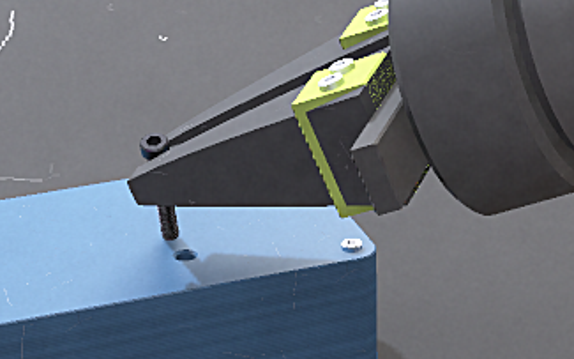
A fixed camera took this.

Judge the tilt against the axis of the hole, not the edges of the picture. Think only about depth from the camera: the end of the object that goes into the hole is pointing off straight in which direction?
Away from the camera

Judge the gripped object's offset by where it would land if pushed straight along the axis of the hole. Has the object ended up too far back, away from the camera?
Yes

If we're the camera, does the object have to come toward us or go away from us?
toward us

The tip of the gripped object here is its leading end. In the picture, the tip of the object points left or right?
right

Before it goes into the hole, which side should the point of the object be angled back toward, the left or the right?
It should be angled back toward the left.

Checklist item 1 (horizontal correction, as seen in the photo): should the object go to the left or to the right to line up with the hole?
Right
